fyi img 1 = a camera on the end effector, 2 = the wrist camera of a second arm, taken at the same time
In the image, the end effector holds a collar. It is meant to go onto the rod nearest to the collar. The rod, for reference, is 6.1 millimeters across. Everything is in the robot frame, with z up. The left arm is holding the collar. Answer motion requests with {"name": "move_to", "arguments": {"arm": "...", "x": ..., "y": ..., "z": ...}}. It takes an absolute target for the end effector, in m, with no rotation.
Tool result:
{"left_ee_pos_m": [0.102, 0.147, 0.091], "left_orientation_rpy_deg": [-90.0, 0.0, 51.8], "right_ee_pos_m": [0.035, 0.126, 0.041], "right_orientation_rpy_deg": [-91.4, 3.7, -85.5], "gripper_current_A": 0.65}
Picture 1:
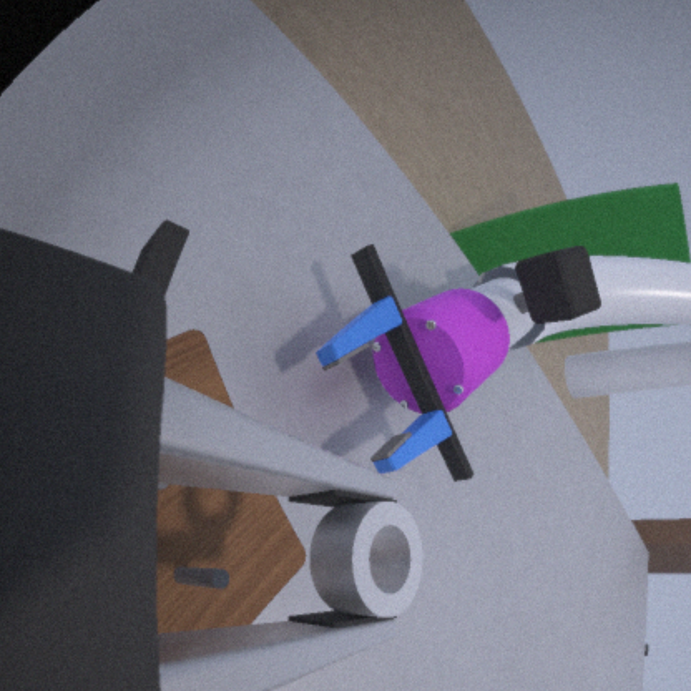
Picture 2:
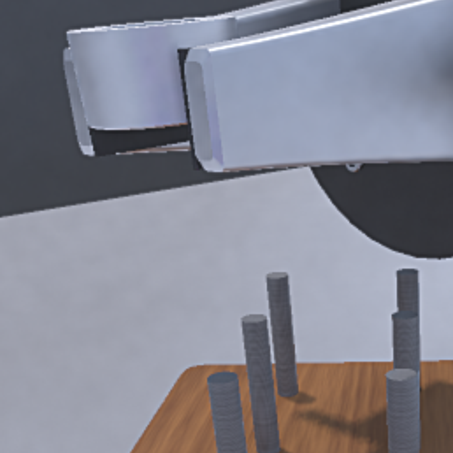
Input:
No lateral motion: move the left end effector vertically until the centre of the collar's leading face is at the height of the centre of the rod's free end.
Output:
{"name": "move_to", "arguments": {"arm": "left", "x": 0.102, "y": 0.147, "z": 0.041}}
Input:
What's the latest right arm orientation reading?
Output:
[-91.4, 3.7, -85.5]
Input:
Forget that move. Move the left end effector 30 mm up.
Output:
{"name": "move_to", "arguments": {"arm": "left", "x": 0.102, "y": 0.147, "z": 0.121}}
